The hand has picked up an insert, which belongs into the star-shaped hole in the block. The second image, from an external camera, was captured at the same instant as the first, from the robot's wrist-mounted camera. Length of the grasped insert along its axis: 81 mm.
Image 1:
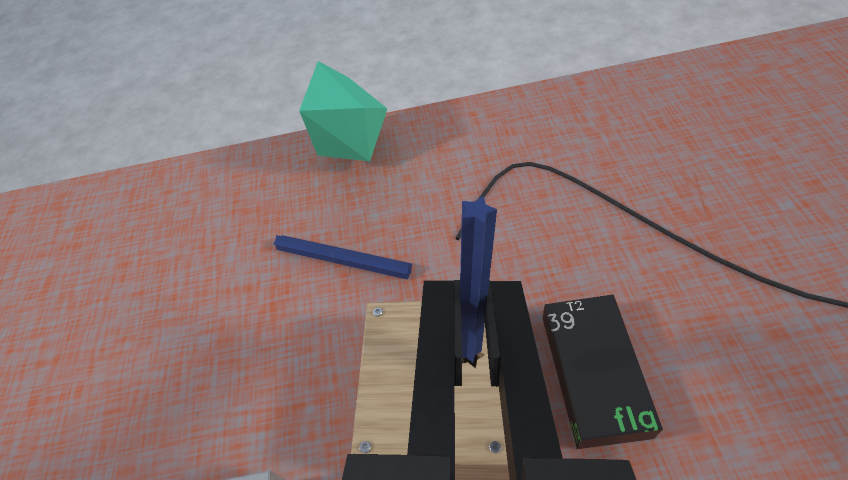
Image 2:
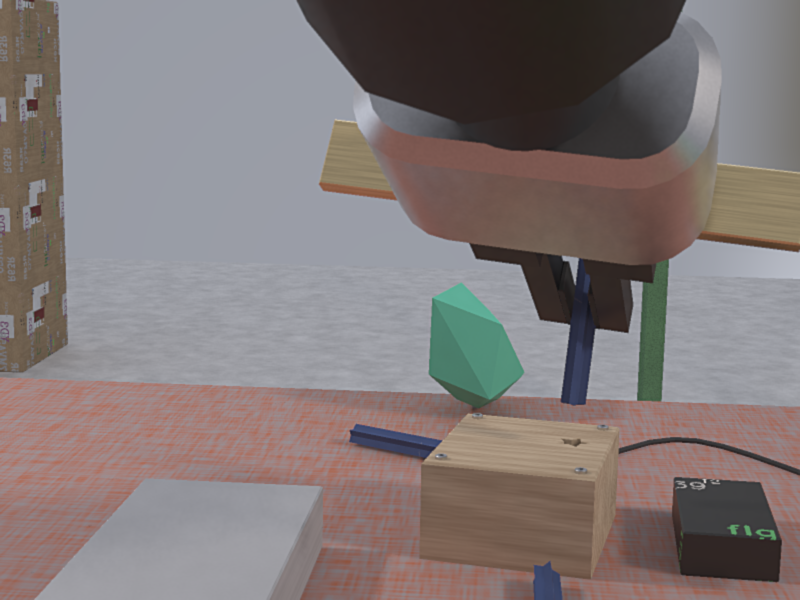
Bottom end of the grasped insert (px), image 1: (468, 351)
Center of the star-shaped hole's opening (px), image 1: (470, 354)
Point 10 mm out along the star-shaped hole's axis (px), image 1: (469, 344)
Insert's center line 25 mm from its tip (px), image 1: (470, 318)
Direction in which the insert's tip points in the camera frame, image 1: [0.04, 0.61, 0.79]
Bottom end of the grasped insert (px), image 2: (572, 403)
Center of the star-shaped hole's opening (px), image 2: (572, 441)
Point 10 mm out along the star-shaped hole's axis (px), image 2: (574, 414)
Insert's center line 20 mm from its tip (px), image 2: (579, 347)
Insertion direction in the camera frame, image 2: [-0.02, 0.98, 0.18]
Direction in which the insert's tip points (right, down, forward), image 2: [-0.10, 0.98, 0.16]
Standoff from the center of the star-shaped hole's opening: 15 mm
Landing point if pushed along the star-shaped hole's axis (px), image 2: (570, 445)
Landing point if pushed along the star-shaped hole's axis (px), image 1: (470, 367)
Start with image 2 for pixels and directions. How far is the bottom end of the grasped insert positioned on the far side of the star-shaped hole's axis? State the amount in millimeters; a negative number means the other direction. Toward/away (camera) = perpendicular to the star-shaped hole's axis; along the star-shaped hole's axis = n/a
-5
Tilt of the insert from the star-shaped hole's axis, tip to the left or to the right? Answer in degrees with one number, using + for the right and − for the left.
-5
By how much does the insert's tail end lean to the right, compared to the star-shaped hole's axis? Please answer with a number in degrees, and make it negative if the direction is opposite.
5
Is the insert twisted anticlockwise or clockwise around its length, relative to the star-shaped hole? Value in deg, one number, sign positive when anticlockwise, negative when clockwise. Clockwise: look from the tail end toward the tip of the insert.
0
